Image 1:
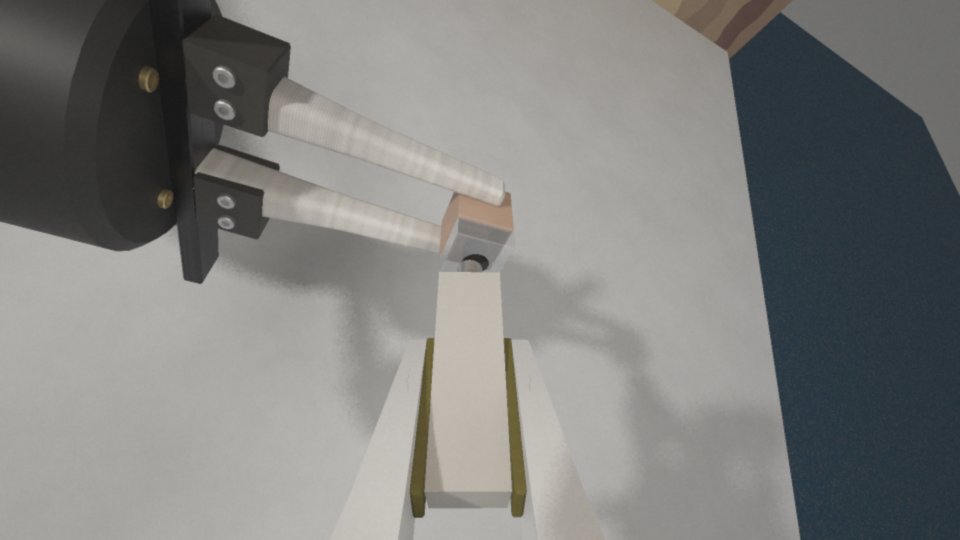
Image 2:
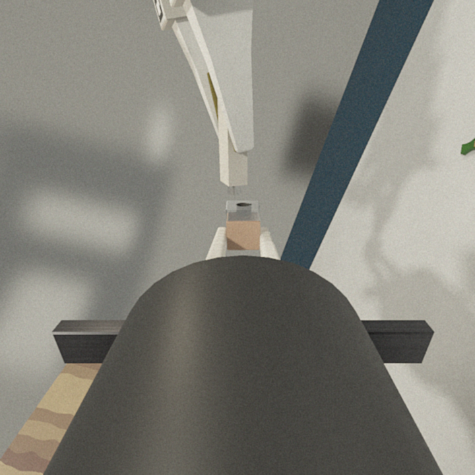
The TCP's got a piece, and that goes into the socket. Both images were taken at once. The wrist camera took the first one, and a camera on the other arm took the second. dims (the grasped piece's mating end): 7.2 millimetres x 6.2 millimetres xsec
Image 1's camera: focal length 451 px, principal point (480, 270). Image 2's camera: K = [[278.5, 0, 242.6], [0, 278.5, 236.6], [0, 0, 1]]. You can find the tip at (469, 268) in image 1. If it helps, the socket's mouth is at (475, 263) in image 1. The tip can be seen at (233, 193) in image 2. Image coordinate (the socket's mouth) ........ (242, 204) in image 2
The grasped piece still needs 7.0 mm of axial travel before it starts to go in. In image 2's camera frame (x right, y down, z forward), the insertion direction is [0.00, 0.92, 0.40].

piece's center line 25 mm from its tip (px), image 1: (469, 355)
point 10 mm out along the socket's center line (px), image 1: (475, 292)
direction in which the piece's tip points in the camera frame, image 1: [-0.01, -0.74, 0.67]
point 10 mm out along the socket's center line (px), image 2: (242, 186)
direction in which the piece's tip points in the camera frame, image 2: [0.00, 0.92, 0.40]
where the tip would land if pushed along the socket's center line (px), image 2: (233, 206)
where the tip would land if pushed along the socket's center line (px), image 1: (469, 248)
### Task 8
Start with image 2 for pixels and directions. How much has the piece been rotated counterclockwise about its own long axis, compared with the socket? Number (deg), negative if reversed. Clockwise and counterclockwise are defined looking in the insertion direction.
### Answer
+19
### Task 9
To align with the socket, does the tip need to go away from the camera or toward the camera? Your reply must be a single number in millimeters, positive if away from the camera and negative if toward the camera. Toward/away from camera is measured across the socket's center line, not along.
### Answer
+3
